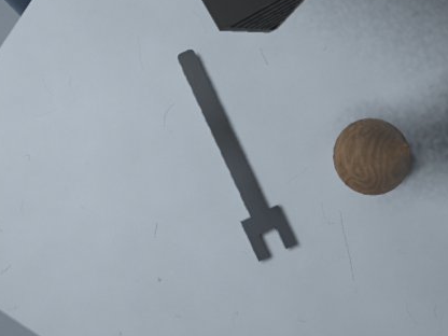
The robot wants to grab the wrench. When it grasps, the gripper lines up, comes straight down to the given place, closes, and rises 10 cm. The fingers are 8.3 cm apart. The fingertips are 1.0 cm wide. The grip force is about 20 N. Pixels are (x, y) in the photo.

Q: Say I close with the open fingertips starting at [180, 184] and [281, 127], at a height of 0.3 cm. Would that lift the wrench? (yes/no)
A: yes
